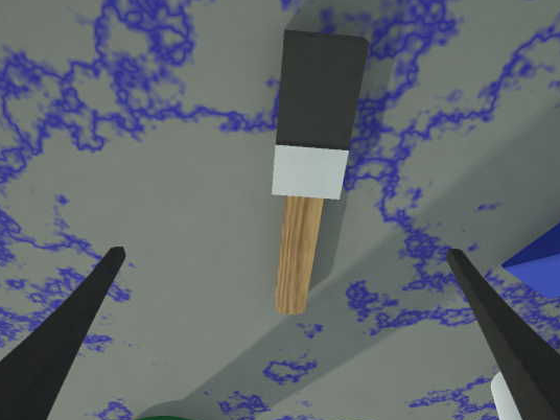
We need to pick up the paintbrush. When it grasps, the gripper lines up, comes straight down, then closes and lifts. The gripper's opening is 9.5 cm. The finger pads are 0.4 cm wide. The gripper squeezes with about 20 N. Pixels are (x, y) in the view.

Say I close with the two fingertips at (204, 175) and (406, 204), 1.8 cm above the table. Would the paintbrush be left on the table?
Yes
